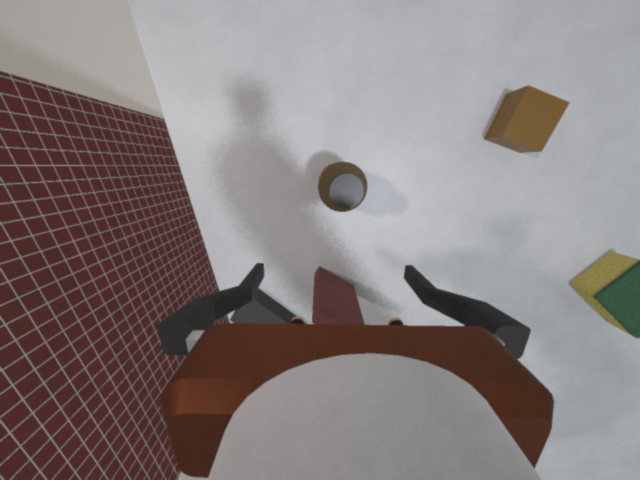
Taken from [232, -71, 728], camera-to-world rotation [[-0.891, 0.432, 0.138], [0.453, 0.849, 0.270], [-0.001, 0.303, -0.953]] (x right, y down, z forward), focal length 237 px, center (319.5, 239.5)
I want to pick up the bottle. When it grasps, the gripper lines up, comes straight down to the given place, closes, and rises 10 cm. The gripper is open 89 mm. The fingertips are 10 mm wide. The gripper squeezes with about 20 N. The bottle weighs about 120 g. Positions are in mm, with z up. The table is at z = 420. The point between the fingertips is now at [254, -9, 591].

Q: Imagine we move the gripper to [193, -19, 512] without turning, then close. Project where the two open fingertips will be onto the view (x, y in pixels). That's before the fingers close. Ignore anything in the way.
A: [336, 196] and [434, 198]

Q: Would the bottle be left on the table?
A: Yes
